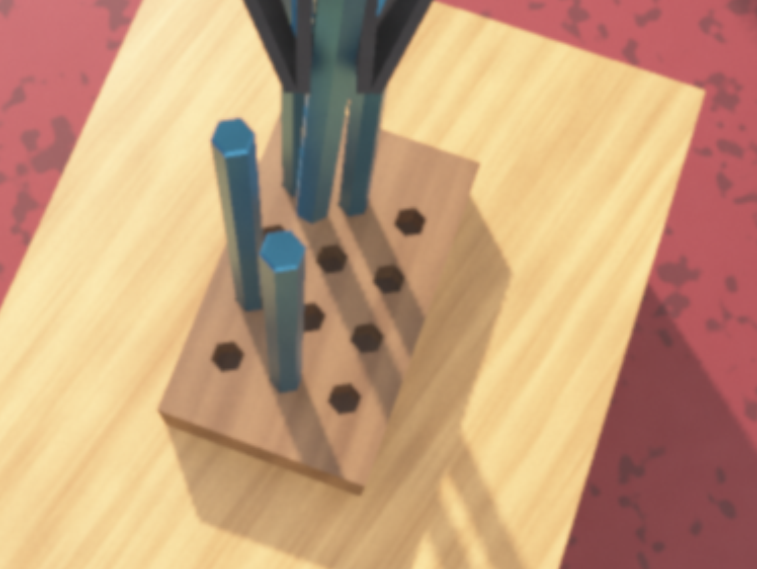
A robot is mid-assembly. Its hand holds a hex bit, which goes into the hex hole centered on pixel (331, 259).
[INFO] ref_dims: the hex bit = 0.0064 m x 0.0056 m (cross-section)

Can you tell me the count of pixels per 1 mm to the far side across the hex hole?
4.6

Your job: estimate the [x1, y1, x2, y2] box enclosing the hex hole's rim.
[315, 244, 347, 273]

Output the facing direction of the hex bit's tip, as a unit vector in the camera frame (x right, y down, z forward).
[-0.05, 0.24, 0.97]

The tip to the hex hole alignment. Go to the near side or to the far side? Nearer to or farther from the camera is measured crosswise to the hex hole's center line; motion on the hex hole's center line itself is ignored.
Far side

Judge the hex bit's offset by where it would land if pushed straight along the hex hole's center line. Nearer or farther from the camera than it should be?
nearer

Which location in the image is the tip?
(312, 208)

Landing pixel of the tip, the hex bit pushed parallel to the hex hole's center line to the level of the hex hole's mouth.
(309, 270)

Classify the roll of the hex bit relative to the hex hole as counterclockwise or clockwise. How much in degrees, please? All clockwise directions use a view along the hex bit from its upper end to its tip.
20.3° counterclockwise

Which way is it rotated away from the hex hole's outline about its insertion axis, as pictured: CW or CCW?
CCW

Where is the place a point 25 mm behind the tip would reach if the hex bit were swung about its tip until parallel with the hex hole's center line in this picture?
(314, 142)

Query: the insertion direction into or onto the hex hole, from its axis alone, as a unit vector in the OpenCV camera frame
[-0.01, 0.24, 0.97]

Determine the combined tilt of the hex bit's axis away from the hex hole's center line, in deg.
2.1
